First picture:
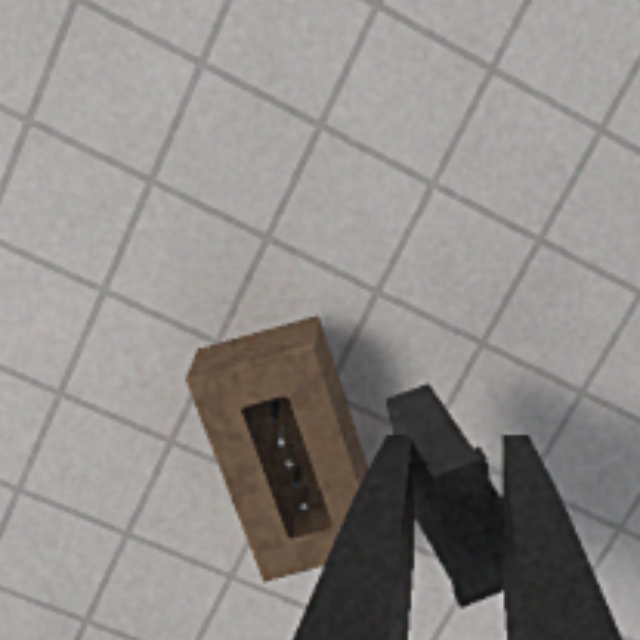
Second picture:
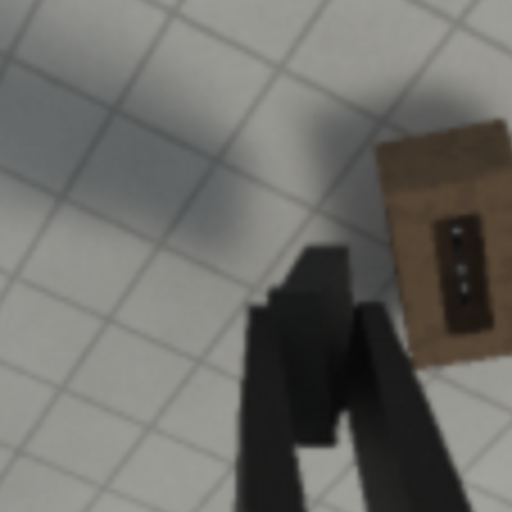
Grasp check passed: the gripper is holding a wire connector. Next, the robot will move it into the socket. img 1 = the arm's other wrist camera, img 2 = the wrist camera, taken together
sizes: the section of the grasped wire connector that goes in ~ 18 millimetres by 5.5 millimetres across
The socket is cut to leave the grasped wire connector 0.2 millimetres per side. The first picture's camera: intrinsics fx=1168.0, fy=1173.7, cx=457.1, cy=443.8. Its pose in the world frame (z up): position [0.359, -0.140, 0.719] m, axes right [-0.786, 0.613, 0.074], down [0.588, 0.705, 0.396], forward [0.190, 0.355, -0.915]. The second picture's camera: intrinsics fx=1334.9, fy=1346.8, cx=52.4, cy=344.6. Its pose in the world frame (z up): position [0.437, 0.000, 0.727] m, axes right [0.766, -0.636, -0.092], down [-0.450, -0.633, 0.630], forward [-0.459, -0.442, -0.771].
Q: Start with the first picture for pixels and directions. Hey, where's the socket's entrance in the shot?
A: (288, 469)

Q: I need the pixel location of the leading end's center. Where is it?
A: (420, 450)

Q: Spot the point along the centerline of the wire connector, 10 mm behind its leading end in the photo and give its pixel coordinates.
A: (450, 499)

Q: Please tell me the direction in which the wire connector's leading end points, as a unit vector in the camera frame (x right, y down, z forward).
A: [-0.36, -0.54, 0.76]

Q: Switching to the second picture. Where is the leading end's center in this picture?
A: (332, 311)

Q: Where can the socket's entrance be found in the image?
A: (463, 277)

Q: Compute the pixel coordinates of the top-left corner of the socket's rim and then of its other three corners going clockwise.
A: (430, 220), (480, 211), (494, 330), (447, 337)

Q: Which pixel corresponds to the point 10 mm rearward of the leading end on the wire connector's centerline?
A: (314, 346)

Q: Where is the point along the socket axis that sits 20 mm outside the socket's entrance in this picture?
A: (489, 383)

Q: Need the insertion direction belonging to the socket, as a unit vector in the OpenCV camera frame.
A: [0.09, -0.63, 0.77]

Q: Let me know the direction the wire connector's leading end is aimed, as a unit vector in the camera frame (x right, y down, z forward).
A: [0.38, -0.43, 0.82]

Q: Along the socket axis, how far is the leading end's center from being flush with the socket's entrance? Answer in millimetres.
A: 3.4 mm

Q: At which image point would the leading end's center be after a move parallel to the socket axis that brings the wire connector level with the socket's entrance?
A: (330, 295)

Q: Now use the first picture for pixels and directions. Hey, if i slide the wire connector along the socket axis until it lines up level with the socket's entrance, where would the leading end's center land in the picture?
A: (418, 439)

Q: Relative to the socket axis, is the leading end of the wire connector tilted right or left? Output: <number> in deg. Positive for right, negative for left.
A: -17.7

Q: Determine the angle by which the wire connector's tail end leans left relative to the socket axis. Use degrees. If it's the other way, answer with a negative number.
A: -17.7

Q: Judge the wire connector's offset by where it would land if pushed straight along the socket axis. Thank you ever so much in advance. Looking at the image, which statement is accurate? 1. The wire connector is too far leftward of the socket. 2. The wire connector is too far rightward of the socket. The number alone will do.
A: 2

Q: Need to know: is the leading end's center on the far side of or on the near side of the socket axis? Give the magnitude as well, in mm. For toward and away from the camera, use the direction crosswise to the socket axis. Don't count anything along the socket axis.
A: 4.2 mm to the near side

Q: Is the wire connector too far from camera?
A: No

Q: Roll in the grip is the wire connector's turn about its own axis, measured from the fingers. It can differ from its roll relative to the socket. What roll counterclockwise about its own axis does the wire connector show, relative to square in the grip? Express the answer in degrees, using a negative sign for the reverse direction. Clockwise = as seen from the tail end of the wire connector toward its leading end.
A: 9.3

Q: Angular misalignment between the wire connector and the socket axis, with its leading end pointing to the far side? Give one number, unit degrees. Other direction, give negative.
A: -10.8

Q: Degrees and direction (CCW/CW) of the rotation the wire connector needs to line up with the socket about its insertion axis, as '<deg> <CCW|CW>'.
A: 2.9 CCW

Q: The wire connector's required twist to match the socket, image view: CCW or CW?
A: CCW

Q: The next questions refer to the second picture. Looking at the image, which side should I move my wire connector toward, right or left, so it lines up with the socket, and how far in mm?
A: Right, 16.2 mm
